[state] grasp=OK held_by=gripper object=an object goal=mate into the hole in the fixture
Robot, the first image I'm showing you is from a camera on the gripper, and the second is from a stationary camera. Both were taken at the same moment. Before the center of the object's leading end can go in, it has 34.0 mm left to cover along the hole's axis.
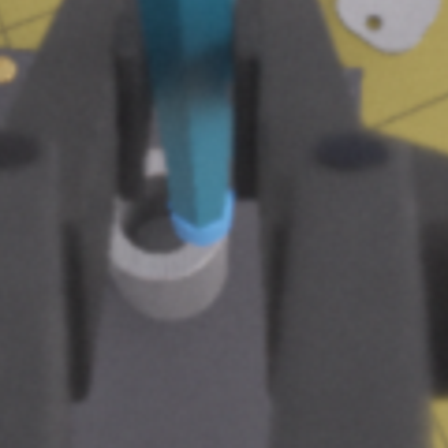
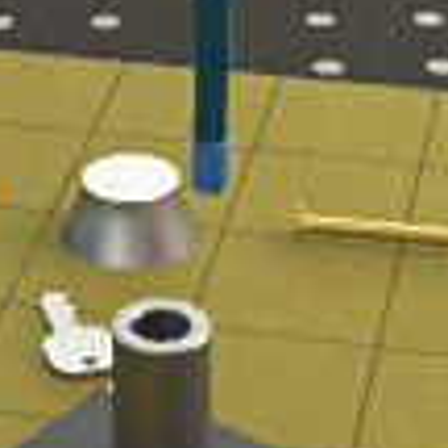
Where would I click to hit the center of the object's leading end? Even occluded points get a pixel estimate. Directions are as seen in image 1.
[201, 219]
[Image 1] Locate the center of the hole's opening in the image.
[158, 213]
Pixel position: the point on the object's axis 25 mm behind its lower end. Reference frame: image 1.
[199, 182]
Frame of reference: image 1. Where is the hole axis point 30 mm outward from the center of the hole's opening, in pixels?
[149, 172]
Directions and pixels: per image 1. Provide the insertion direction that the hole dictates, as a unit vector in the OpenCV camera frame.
[0.00, 0.44, 0.90]
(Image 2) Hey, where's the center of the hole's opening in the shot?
[161, 324]
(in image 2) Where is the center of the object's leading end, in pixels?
[209, 188]
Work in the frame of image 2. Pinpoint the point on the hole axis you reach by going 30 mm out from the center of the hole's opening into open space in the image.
[160, 208]
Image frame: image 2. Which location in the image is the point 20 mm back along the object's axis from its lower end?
[211, 107]
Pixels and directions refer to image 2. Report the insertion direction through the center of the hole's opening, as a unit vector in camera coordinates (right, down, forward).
[0.03, 0.91, 0.40]
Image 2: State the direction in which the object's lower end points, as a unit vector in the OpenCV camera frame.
[0.01, 0.91, 0.41]
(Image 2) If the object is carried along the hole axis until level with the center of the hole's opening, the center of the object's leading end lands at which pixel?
[209, 320]
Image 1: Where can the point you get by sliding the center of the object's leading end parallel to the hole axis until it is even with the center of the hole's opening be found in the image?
[204, 259]
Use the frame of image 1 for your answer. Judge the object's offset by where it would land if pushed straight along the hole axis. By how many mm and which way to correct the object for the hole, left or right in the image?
8 mm left
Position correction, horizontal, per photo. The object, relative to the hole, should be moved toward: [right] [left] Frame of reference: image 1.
Left
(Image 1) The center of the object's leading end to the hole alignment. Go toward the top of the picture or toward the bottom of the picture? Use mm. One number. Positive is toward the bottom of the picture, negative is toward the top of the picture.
-8
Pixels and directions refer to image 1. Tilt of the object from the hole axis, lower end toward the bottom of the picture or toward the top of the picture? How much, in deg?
1° up
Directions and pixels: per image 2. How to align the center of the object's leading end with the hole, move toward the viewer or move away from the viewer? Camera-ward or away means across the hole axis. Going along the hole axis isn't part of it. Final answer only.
toward
